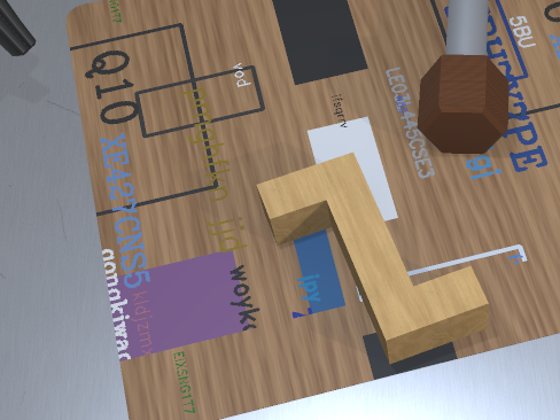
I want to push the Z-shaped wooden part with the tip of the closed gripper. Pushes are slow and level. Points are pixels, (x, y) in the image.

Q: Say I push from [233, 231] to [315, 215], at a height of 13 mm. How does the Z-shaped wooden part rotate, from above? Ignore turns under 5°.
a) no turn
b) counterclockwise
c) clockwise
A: c
